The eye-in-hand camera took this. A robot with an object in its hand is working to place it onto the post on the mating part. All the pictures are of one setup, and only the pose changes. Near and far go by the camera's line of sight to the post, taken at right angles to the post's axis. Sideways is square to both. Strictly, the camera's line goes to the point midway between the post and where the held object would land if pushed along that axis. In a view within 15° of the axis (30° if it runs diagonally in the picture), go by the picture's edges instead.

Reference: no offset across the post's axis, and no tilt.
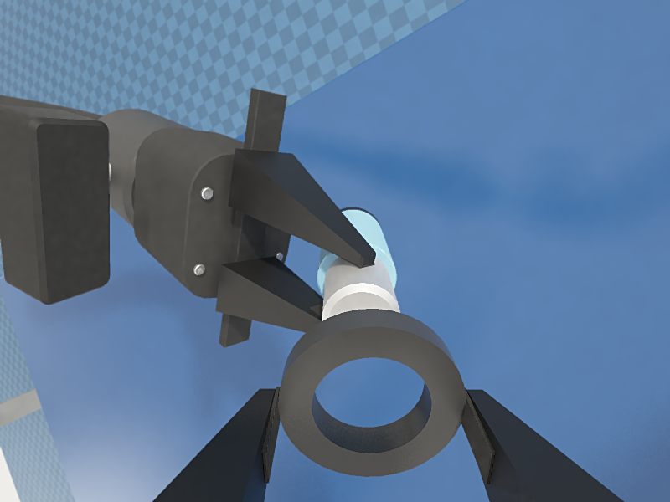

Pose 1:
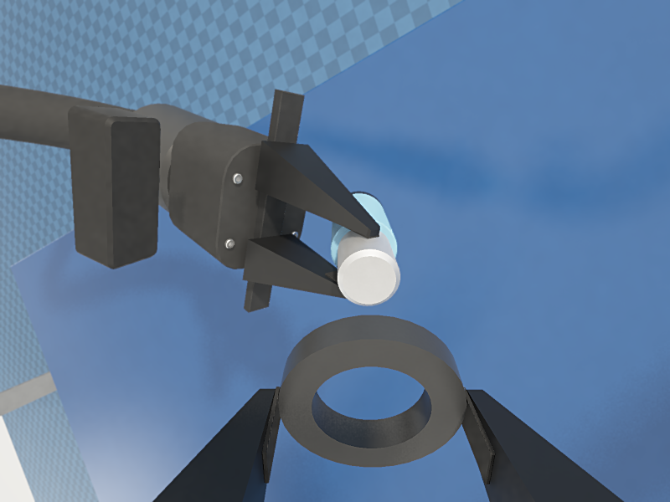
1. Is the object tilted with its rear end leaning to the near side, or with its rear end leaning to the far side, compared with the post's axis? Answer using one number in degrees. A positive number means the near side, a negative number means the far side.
-7
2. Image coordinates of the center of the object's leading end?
(369, 382)
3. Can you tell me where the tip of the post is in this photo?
(369, 280)
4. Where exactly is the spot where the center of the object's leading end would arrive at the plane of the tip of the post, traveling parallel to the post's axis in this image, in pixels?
(357, 274)
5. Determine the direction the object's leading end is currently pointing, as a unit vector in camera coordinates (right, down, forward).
[0.04, -0.48, 0.88]

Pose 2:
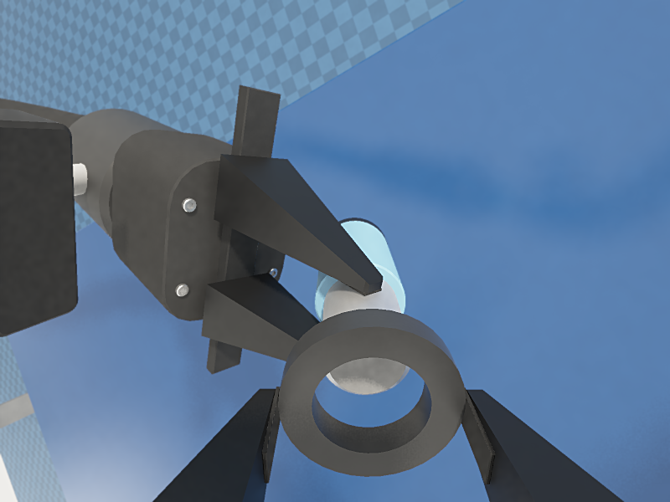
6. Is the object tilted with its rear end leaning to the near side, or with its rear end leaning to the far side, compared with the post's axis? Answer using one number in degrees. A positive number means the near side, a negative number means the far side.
0
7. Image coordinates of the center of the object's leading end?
(368, 384)
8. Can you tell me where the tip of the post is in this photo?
(367, 361)
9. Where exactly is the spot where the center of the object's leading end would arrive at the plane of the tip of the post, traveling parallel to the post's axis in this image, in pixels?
(366, 362)
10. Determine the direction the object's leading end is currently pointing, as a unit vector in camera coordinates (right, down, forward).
[0.01, -0.35, 0.94]

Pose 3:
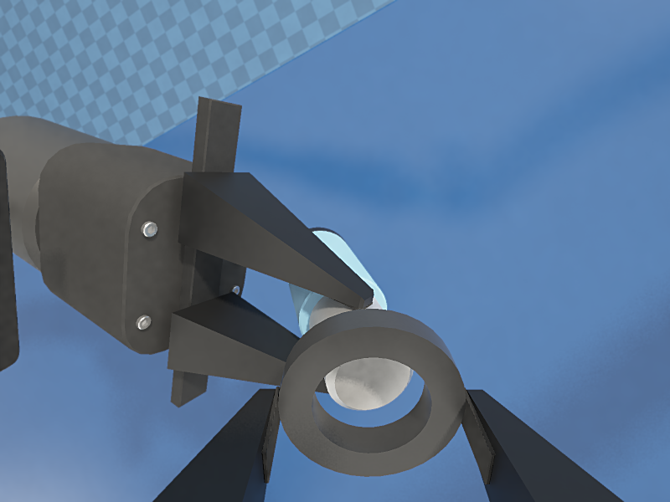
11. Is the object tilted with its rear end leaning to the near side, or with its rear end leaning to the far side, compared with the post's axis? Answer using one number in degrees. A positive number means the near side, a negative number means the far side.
5
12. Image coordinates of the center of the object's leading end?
(368, 384)
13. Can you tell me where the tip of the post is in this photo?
(373, 378)
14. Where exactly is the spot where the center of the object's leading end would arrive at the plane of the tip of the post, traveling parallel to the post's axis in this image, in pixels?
(360, 366)
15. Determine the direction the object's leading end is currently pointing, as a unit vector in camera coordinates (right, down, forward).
[0.01, -0.35, 0.94]

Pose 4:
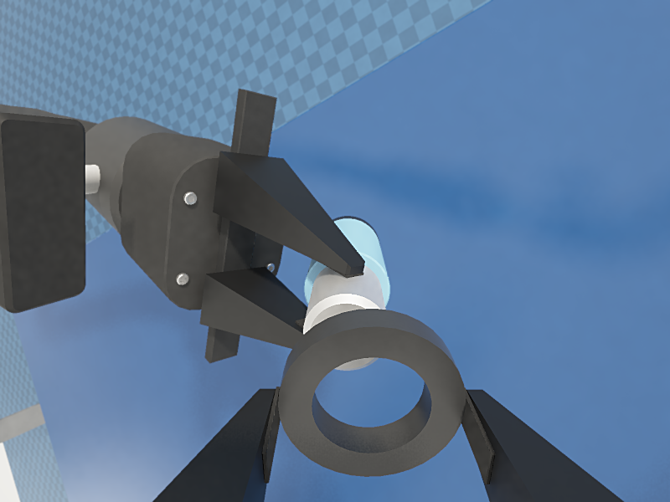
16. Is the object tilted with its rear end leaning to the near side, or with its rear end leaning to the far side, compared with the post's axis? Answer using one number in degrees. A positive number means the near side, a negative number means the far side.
-3
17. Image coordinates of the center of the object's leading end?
(368, 384)
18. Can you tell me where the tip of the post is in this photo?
(346, 337)
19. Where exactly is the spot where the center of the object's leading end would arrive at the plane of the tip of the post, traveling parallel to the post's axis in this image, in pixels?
(366, 346)
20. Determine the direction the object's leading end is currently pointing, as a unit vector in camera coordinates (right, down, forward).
[0.01, -0.35, 0.94]

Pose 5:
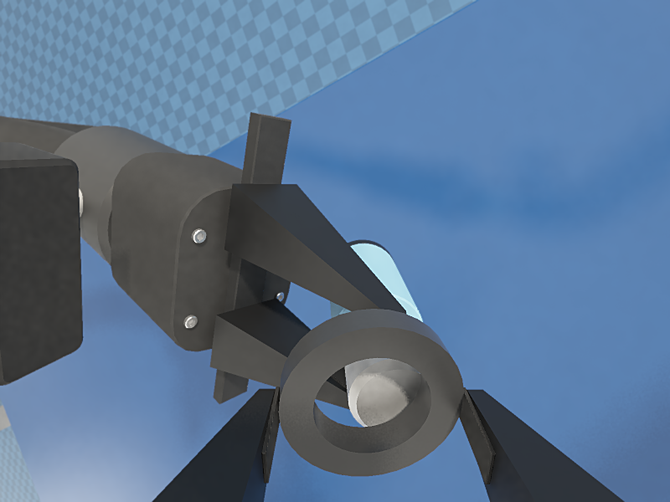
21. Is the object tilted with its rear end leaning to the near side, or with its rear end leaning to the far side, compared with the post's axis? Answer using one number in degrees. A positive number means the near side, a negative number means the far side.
-1
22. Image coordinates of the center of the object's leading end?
(366, 384)
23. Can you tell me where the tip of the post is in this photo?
(396, 403)
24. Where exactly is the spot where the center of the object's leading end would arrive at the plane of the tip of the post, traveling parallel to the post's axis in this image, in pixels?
(365, 376)
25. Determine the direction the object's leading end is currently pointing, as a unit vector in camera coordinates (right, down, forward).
[-0.10, -0.35, 0.93]
